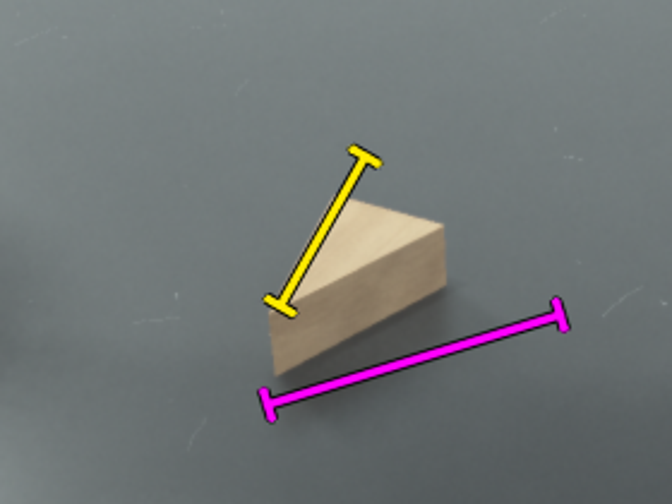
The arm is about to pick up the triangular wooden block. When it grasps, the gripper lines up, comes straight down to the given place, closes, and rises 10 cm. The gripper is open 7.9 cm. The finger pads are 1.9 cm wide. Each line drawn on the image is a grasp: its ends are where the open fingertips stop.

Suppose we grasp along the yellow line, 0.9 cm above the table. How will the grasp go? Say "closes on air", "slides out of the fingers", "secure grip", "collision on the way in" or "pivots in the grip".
collision on the way in
